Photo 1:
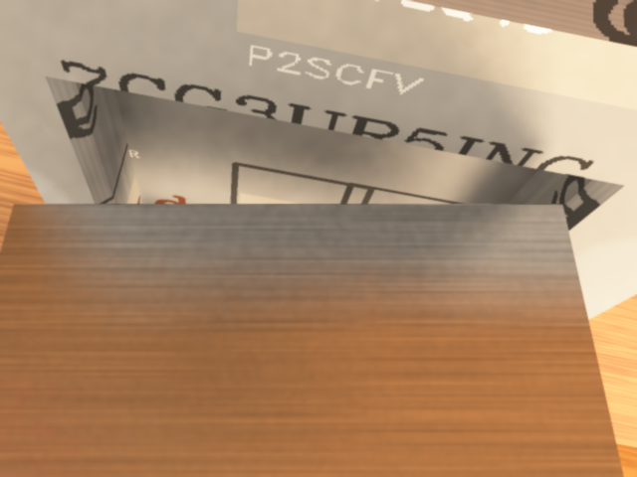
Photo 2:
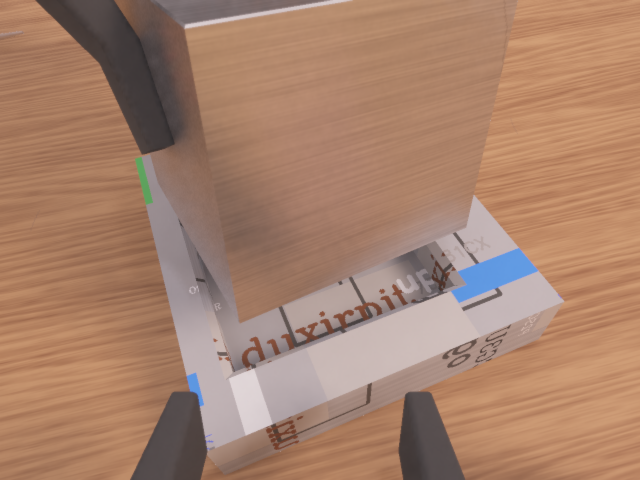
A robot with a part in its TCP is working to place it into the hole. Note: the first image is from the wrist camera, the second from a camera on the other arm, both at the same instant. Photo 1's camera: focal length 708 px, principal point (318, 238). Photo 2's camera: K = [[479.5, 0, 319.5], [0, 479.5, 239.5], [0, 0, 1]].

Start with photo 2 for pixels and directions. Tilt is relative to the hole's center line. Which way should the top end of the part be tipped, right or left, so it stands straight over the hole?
It should be tipped left.
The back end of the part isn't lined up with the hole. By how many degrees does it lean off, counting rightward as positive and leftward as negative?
+3°
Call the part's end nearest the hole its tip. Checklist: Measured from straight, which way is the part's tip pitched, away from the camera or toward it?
The tip is pitched 12° toward the camera.
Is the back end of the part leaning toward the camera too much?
No
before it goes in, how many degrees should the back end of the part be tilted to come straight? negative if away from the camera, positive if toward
+12°
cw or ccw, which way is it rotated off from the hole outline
ccw
